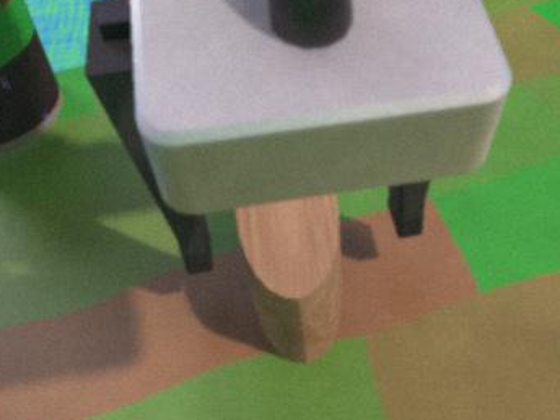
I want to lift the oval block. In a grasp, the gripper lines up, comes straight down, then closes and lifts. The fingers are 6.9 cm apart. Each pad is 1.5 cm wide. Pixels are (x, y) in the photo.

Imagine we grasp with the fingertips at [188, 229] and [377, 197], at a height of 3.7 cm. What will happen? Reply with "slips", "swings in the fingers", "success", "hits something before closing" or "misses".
success
